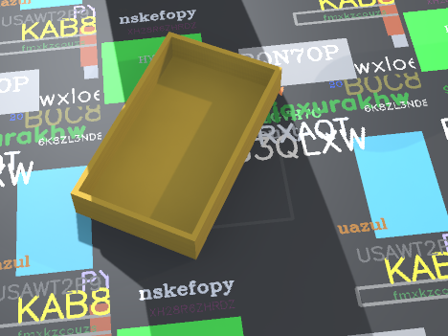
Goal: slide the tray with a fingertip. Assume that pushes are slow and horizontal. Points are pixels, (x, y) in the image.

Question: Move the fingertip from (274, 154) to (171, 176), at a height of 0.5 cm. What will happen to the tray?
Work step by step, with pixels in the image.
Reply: In the image, it goes mostly left.
The center of mass is at (181, 142).
The push's line passes below the center of mass.
Pushing left, below the center of mass, turns it clockwise.
Answer: It slides, and turns clockwise by about 25° (seen from above).
